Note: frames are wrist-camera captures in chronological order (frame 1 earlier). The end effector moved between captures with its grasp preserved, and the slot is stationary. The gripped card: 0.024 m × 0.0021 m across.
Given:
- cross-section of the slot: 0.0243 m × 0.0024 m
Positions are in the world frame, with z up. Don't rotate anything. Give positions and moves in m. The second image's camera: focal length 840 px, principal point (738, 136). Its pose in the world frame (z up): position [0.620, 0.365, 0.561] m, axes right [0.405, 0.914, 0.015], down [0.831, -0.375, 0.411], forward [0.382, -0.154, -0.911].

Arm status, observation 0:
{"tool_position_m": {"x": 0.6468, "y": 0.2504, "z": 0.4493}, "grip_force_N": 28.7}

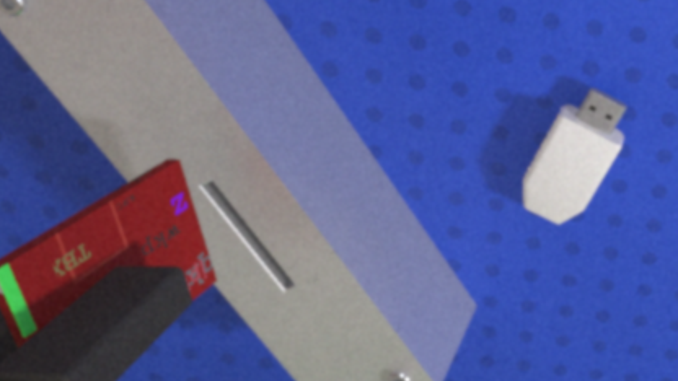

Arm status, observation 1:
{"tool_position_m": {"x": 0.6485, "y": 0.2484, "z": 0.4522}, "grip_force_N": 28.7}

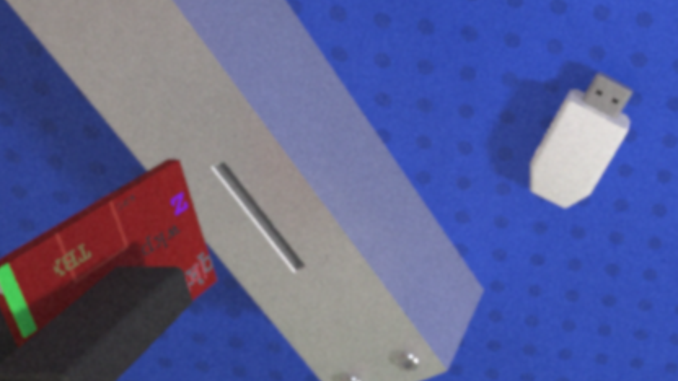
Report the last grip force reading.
28.7 N

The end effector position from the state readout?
{"x": 0.6485, "y": 0.2484, "z": 0.4522}

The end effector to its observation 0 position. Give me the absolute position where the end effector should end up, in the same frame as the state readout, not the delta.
{"x": 0.6468, "y": 0.2504, "z": 0.4493}
